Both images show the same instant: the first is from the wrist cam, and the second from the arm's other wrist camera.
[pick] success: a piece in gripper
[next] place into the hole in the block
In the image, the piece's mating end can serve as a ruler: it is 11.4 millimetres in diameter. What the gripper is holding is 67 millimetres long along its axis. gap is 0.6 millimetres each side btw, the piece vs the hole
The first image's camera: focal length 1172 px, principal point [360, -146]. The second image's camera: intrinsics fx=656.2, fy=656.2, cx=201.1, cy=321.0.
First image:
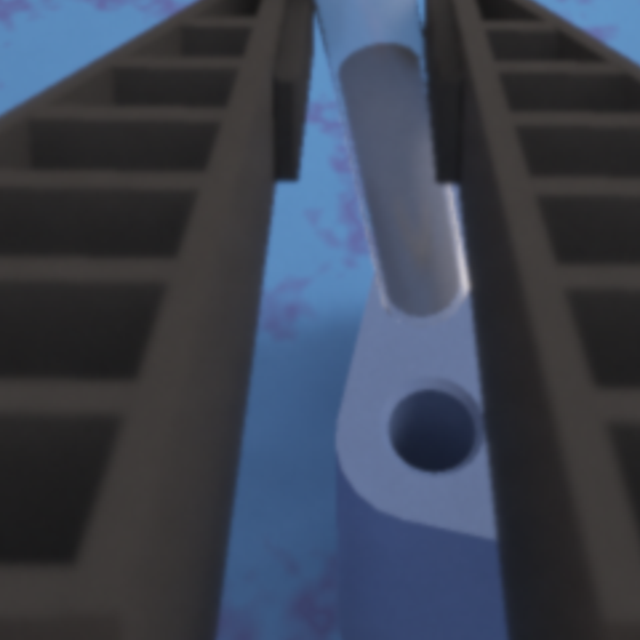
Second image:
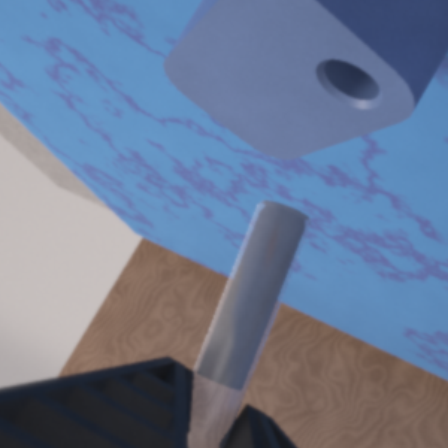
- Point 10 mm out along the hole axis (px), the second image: [324, 125]
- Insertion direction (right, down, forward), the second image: [0.51, -0.86, 0.10]
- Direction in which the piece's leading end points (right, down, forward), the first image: [0.17, 0.88, 0.45]
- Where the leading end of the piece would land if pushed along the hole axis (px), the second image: [356, 90]

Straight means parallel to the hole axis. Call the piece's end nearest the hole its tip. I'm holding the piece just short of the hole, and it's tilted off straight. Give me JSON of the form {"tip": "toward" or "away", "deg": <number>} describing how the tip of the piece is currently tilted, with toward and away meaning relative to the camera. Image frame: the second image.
{"tip": "toward", "deg": 6}

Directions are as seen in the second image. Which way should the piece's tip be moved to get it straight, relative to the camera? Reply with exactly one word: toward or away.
away
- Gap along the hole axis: 29.3 mm
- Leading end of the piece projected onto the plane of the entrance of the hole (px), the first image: [417, 424]
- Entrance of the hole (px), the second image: [348, 85]

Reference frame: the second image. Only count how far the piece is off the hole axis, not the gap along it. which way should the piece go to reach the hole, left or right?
left

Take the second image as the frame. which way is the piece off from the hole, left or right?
right
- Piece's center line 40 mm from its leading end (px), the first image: [374, 47]
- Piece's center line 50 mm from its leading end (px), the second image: [195, 441]
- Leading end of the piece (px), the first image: [424, 293]
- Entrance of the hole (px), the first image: [432, 424]
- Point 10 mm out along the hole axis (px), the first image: [434, 383]

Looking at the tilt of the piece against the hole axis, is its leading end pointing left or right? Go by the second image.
Left

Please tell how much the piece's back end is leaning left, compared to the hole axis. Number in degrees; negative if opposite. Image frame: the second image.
-9
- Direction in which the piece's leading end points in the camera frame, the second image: [0.36, -0.93, -0.01]
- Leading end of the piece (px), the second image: [286, 210]
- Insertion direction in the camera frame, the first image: [0.00, 0.84, 0.54]
